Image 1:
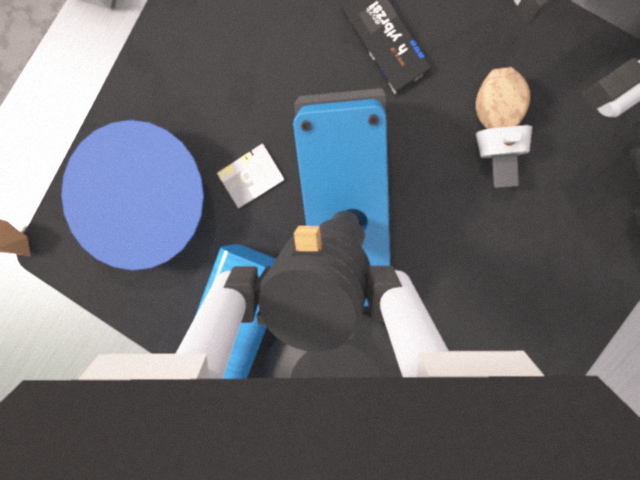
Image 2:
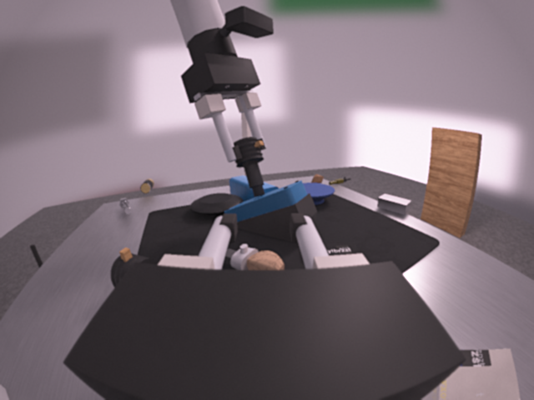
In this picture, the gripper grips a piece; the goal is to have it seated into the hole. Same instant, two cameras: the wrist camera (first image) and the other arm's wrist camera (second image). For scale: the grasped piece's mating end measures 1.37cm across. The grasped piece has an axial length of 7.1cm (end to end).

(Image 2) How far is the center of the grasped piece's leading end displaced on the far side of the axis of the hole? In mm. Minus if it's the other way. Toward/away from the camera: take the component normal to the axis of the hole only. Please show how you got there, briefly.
Image 2: tip at [259, 195], hole at [258, 197]
Image 1: tip at [345, 223], hole at [353, 222]
Let g be the gap along the axis, d the offset away from image 2's camera, and s the offset to the right in image 2
s ≈ 2.9 mm
In image 2 it looks 1.4 mm out along the axis: 1.0 g + 0.06 d = 1.4
In image 1 it looks -3.8 mm across the axis (right is positive): -0.76 d - 0.65 s = -3.8
Solving: g = 1.2 mm, d = 2.5 mm
Final answer: 2.5
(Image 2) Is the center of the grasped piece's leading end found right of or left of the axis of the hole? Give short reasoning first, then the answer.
Tip at [259, 195], hole at [258, 197]
Gap along the axis ≈ 1.3 mm
Pushed straight in, it lands at [260, 196]
Its miss has a component of 2.4 px right
Scale that way ≈ 0.82 px/mm
Offset = 2.4 / 0.82 = 2.9 mm
Final answer: right
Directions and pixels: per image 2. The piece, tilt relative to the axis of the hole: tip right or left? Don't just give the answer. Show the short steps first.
Tip at [259, 195]
50 mm back along its center line: [248, 157]
If it were straight, that would be at [244, 158]
The difference has a component of 4.7 px right
At about 0.8 px/mm, that's 4.7 / 0.8 = 5.9 mm
Its rear end leans asin(5.9 / 50) = 7° that way, so its tip points left
Final answer: left
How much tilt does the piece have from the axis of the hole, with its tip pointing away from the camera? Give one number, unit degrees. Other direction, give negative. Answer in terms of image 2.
-7
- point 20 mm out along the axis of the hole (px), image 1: [353, 242]
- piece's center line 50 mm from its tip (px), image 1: [321, 278]
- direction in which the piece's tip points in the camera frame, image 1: [0.24, -0.45, 0.86]
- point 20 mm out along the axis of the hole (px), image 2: [251, 182]
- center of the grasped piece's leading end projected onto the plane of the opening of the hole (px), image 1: [345, 221]
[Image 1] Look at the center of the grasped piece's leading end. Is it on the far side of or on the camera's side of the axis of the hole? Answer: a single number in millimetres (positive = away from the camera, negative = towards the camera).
-0.5
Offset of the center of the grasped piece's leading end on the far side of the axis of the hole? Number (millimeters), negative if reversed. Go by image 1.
-0.5
